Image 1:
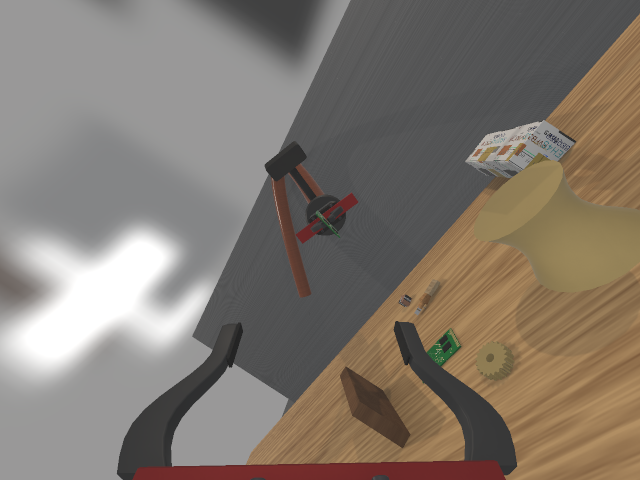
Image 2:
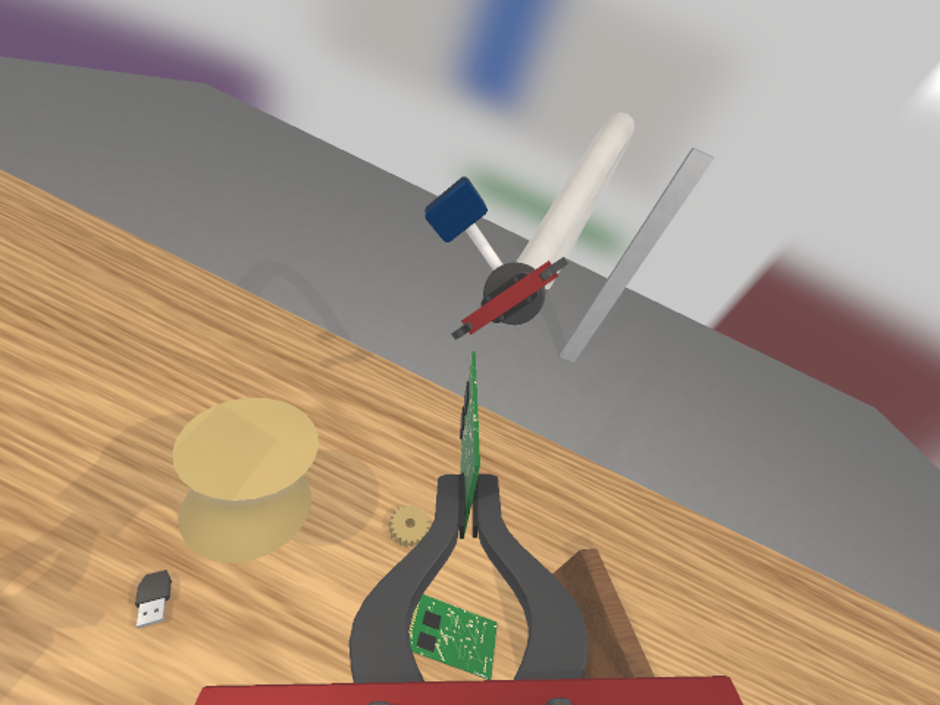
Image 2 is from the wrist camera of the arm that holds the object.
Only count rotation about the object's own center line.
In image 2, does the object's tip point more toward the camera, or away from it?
away
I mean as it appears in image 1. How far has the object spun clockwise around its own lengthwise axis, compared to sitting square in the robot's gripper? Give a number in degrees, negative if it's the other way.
-8
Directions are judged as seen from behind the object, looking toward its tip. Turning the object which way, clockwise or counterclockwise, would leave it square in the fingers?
counterclockwise
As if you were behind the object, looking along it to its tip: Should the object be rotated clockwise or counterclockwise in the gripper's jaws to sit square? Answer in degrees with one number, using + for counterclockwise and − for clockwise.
8
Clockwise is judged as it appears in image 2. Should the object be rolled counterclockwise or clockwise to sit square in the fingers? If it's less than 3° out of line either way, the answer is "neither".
counterclockwise
